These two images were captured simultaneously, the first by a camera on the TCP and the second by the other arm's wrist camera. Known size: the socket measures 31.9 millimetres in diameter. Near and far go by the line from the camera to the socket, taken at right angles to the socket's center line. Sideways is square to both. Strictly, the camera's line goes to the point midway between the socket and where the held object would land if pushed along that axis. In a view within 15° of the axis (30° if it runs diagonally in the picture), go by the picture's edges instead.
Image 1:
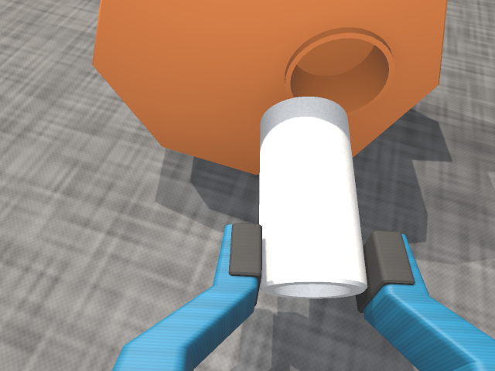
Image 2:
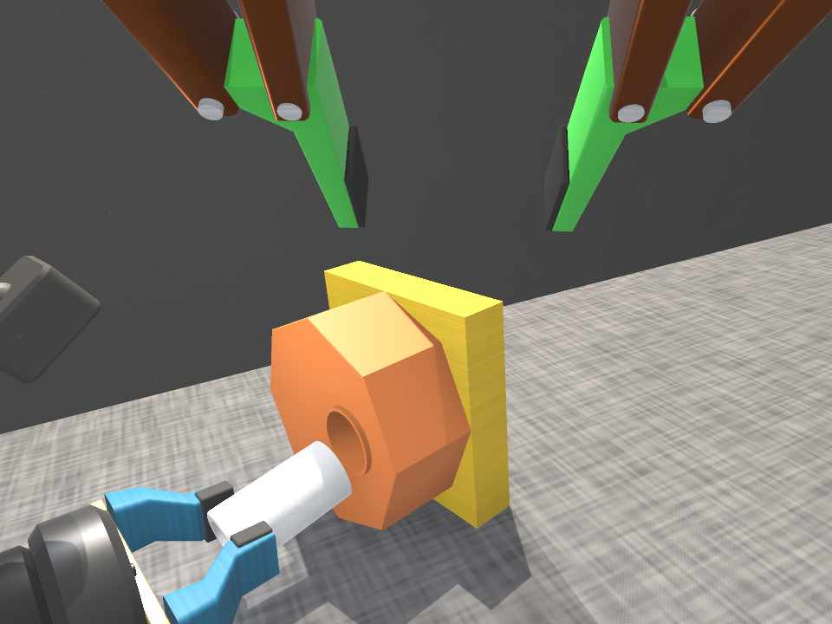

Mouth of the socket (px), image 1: [338, 80]
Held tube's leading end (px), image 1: [303, 124]
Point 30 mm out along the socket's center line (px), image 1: [350, 150]
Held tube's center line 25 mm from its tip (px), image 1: [306, 186]
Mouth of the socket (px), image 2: [344, 442]
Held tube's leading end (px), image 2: [332, 468]
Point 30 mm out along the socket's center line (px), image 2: [289, 470]
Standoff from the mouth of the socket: 4.3 mm
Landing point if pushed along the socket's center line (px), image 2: [339, 464]
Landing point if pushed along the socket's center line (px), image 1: [302, 115]

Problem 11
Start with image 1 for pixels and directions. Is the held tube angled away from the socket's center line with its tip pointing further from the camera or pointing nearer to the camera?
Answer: Nearer

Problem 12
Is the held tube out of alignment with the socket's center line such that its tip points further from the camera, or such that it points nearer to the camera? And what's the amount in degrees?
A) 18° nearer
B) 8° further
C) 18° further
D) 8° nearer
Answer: D

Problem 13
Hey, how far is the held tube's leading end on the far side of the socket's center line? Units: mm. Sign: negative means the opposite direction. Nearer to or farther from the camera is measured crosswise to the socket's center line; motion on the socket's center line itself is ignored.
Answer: 13.8

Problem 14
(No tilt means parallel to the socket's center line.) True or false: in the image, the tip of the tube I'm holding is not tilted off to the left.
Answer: True

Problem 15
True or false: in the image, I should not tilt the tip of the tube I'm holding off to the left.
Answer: False

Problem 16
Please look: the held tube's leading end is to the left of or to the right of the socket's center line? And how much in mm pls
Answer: 13.7 mm left

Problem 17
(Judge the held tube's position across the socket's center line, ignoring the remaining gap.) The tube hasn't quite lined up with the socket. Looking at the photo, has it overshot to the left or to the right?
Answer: It has overshot to the left.
